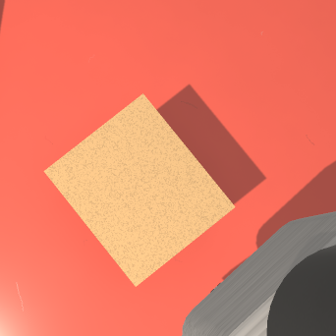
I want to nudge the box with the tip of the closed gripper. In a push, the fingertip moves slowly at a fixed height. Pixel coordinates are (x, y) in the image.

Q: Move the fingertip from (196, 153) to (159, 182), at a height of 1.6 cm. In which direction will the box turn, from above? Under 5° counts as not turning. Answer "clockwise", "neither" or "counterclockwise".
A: neither
